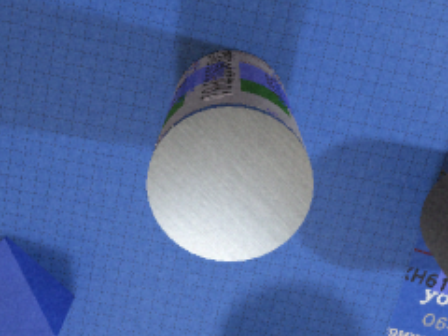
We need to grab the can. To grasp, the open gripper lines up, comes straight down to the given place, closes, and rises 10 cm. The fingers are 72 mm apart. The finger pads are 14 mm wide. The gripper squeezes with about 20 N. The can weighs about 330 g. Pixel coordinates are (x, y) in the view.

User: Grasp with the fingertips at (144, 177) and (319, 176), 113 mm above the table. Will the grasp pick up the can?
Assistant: Yes.
